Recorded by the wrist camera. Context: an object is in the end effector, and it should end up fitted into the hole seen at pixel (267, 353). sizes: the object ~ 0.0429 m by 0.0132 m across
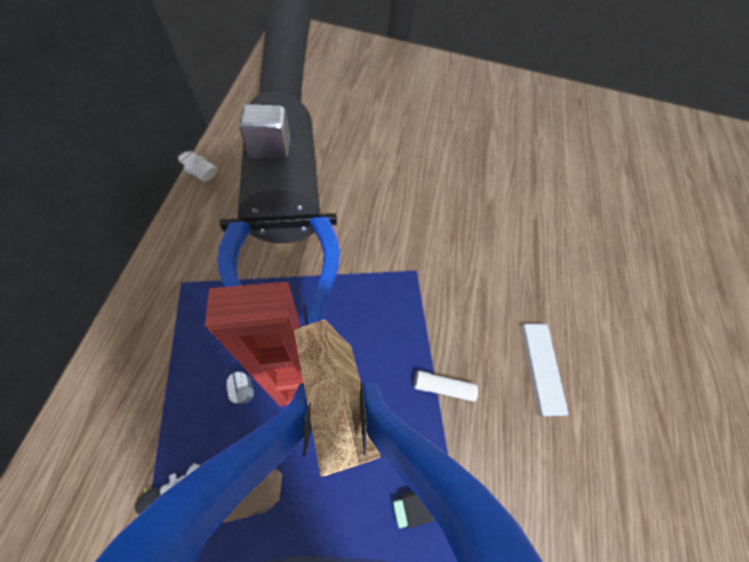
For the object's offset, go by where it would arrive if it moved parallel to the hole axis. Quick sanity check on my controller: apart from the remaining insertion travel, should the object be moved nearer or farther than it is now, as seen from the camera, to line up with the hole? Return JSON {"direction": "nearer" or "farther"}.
{"direction": "farther"}
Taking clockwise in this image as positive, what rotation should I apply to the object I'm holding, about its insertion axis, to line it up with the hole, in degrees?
+16°
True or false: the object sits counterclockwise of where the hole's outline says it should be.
True.
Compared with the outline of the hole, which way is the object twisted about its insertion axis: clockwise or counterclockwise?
It's twisted counterclockwise.
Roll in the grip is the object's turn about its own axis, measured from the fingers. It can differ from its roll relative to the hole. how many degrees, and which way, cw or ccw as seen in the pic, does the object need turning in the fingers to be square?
16° cw
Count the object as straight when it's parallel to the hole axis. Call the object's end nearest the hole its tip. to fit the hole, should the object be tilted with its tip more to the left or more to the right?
right
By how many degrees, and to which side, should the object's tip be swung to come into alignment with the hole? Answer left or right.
8 degrees, right
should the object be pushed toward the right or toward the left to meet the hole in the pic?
toward the left
